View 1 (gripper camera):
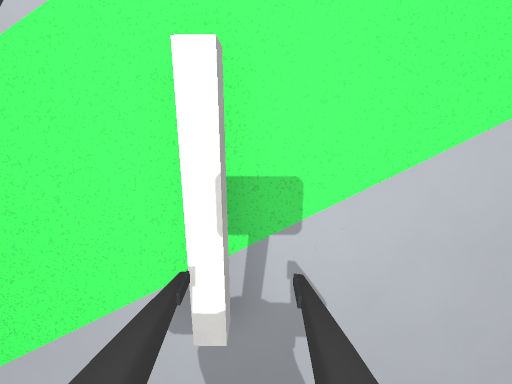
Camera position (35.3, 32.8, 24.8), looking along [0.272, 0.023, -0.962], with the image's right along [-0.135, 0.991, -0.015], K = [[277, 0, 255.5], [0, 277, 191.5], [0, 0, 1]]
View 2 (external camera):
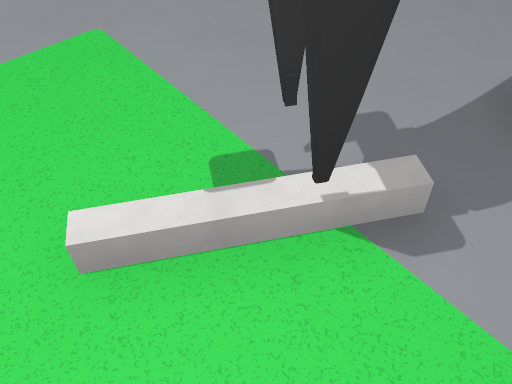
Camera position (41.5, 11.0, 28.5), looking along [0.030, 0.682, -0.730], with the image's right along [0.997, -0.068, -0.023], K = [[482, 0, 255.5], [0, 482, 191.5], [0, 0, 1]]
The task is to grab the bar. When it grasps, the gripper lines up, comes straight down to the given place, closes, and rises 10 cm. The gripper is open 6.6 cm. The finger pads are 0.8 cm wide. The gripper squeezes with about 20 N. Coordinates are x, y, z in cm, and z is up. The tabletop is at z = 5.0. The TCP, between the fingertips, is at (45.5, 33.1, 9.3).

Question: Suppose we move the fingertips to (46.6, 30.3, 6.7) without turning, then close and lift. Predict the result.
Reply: It's held firmly, and lifts cleanly.

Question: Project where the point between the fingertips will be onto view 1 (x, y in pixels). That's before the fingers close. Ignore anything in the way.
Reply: (205, 265)

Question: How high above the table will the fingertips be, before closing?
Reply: 1.7 cm
